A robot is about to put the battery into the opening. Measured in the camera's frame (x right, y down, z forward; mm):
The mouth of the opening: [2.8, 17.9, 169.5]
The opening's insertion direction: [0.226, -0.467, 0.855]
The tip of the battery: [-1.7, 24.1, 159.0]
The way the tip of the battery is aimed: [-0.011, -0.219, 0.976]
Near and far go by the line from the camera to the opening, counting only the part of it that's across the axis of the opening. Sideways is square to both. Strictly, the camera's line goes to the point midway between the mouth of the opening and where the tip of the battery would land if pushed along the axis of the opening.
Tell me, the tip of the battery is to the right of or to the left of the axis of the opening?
left
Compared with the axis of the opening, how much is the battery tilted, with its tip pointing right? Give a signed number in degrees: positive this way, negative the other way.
-8
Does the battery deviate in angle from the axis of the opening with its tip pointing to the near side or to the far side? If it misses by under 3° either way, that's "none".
far side
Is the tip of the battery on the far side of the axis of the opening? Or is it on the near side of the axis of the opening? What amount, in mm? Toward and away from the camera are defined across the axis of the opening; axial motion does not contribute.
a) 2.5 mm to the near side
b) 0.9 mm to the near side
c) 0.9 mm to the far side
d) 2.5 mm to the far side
c
